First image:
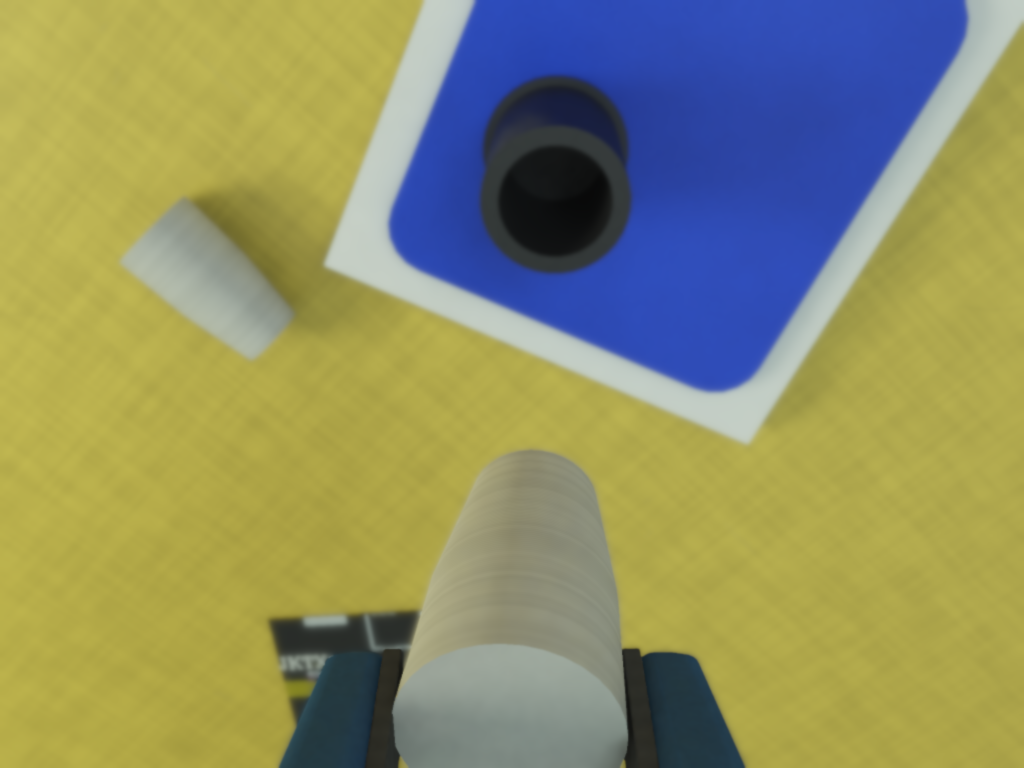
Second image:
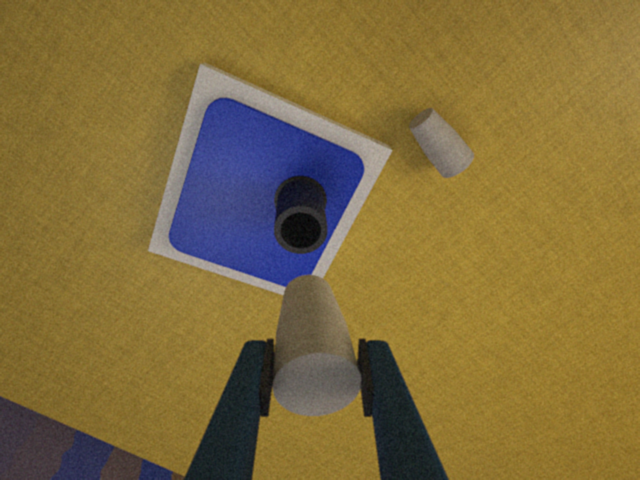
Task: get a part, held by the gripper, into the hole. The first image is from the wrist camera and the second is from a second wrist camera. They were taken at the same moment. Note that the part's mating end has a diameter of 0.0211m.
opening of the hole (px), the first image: [555, 202]
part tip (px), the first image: [534, 503]
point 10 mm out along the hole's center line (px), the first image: [555, 218]
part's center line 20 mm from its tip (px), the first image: [522, 607]
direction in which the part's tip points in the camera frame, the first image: [0.08, -0.47, 0.88]
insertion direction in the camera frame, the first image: [0.04, -0.45, 0.89]
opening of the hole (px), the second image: [300, 230]
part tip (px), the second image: [307, 294]
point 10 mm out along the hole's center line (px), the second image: [300, 240]
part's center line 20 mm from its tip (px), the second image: [312, 335]
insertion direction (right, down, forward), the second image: [-0.04, -0.48, 0.87]
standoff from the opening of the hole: 76.8 mm
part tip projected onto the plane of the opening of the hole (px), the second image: [304, 202]
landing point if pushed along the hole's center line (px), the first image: [541, 284]
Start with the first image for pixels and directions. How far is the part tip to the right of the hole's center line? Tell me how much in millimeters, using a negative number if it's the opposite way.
-2.3
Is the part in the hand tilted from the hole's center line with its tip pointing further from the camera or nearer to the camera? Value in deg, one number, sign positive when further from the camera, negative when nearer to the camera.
-1
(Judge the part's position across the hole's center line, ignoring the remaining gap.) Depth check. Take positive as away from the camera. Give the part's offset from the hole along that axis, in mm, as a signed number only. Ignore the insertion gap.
+16.4
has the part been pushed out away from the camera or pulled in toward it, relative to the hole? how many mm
pushed out away from the camera, 16.4 mm
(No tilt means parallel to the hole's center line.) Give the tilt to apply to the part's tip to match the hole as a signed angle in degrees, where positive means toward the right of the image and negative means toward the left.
-2°
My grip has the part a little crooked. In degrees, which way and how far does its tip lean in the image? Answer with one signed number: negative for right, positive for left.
-2°
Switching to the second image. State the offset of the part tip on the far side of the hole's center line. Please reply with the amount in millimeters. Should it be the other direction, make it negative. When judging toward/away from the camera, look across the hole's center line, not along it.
-16.4
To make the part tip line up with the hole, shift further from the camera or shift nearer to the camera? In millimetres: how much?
16.4 mm further
